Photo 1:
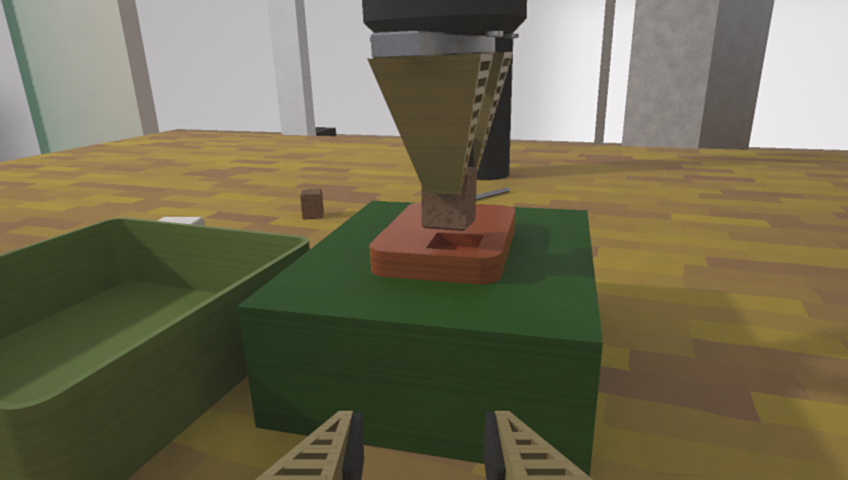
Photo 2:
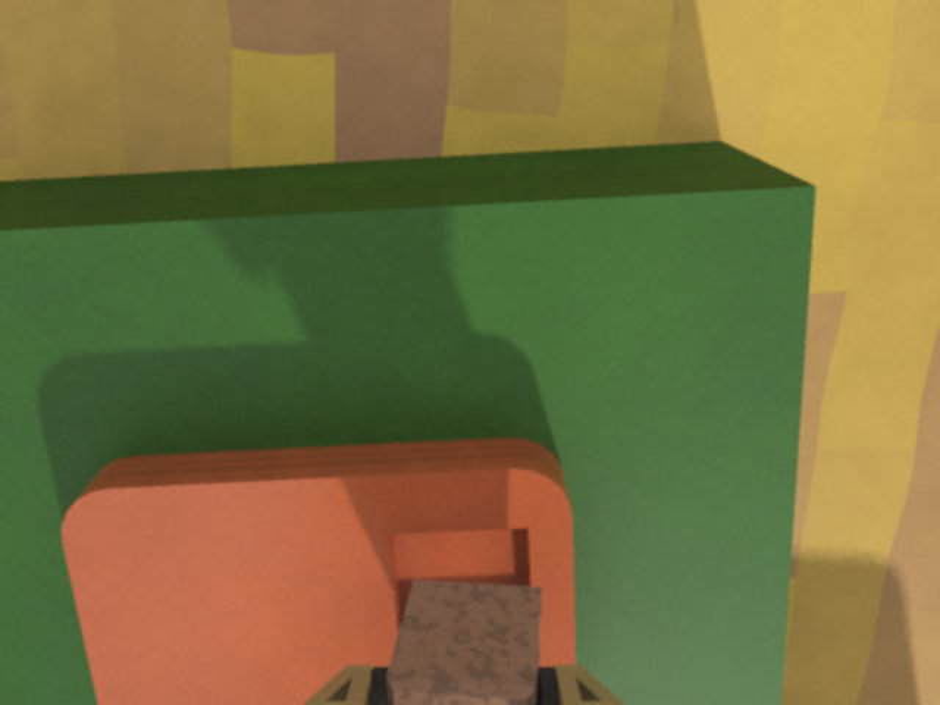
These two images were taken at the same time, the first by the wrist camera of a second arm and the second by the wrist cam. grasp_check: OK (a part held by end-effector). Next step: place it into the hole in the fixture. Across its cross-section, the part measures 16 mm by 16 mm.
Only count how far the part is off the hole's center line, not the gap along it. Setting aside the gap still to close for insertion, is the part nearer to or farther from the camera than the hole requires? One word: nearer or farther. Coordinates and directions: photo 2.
farther

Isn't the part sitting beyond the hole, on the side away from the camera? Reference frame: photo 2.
Yes

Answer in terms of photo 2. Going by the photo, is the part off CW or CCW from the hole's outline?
It's off 3° CW.

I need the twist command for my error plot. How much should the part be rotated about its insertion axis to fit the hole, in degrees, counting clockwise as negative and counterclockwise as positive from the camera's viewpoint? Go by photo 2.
3°

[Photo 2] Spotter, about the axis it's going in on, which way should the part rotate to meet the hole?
Counterclockwise

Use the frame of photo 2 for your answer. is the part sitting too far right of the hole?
yes

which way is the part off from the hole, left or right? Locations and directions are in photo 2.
right

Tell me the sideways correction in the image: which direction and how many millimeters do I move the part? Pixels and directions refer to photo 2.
Left, 1.9 mm

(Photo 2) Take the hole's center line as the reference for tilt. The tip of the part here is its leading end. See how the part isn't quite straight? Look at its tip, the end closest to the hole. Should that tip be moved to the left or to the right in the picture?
Left

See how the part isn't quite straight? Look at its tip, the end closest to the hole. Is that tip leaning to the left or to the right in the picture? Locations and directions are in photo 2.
Right

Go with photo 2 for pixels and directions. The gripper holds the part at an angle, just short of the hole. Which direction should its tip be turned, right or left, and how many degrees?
Left, 6 degrees
